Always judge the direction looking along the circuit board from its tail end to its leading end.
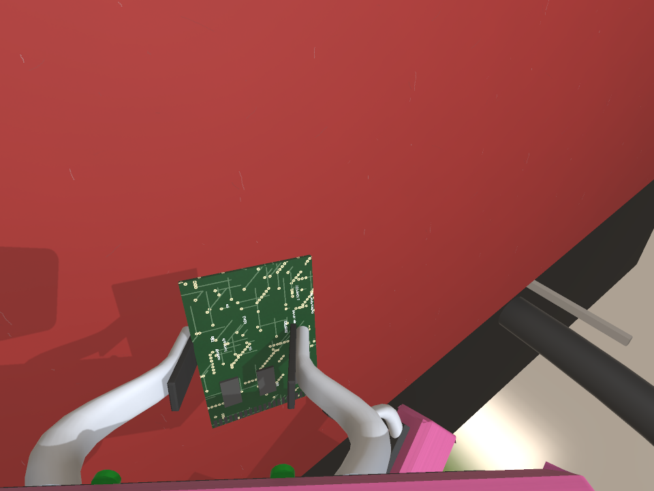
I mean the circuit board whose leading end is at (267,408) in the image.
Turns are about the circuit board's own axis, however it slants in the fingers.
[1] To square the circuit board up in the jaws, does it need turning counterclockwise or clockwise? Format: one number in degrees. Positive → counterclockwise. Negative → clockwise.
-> -19
